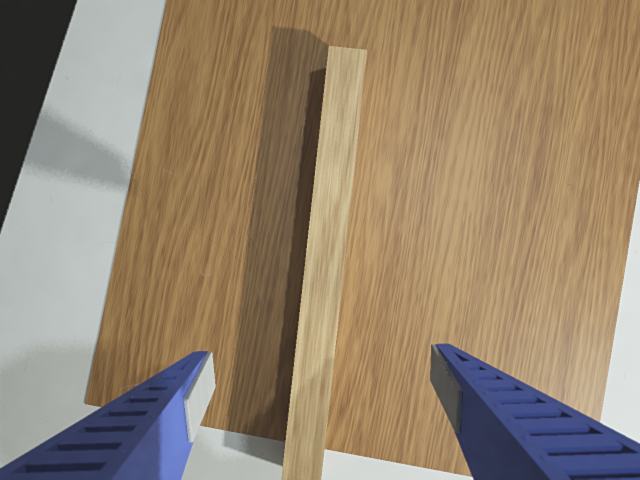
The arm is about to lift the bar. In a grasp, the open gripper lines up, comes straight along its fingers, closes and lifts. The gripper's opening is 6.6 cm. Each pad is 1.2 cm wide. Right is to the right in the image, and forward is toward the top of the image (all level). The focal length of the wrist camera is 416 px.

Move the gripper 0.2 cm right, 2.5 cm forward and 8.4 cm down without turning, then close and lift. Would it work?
Yes

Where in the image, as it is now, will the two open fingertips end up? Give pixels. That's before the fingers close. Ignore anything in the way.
(259, 273) and (389, 269)

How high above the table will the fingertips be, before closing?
1.3 cm

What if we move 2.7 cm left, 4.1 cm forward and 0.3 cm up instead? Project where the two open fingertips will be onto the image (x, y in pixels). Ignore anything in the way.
(120, 232) and (340, 225)

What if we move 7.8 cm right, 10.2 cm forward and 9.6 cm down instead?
(404, 130) and (525, 127)

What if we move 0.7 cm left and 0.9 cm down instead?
(198, 361) and (400, 355)

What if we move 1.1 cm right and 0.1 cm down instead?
(249, 367) and (463, 361)
